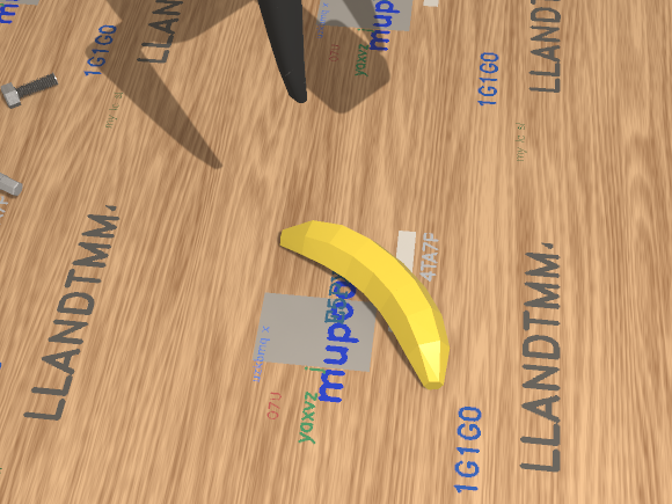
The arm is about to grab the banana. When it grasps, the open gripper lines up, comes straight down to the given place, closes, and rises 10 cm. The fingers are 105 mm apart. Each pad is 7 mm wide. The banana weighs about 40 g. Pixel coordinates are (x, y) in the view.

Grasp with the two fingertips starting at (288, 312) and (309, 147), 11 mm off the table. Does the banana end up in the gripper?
No
